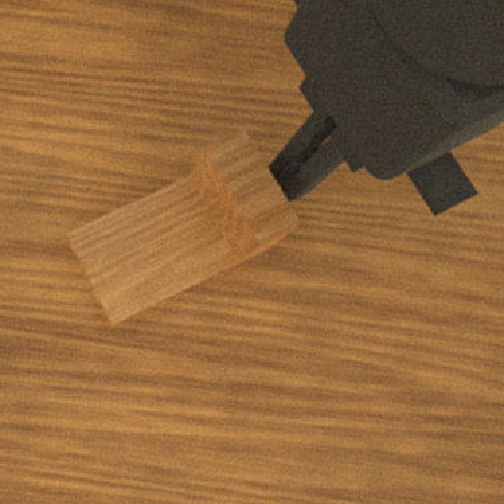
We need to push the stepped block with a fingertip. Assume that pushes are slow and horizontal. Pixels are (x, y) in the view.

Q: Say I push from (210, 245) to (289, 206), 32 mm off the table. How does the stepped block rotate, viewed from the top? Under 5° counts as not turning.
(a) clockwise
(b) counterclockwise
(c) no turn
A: b
